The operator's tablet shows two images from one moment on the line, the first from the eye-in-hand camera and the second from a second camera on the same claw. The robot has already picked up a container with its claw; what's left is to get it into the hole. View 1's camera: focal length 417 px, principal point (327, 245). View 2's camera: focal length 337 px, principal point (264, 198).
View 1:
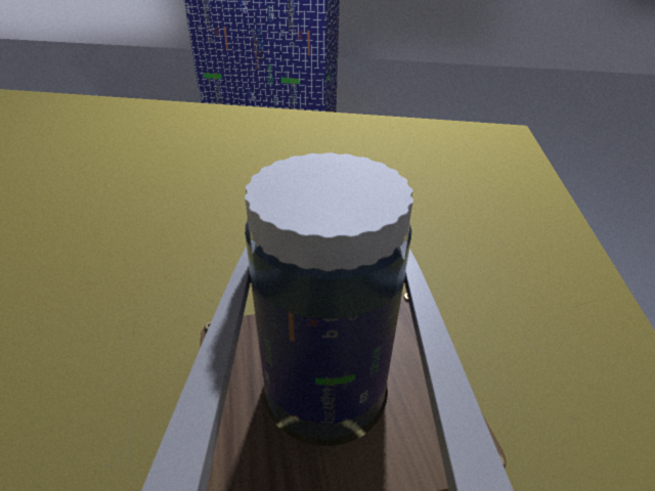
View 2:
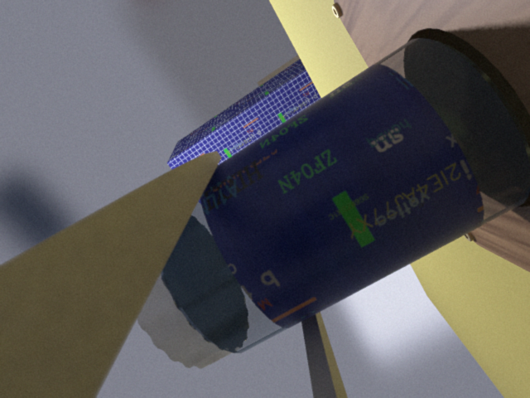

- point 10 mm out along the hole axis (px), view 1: (326, 372)
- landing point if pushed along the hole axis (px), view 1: (325, 383)
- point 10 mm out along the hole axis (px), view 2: (430, 140)
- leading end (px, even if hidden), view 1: (325, 383)
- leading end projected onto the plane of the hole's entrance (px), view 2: (460, 122)
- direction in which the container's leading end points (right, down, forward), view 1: [-0.02, 0.80, 0.60]
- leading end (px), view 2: (459, 123)
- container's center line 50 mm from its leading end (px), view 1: (326, 308)
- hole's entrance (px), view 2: (461, 122)
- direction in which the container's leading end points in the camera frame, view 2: [0.84, -0.51, -0.16]
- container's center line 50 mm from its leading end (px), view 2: (314, 208)
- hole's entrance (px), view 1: (325, 385)
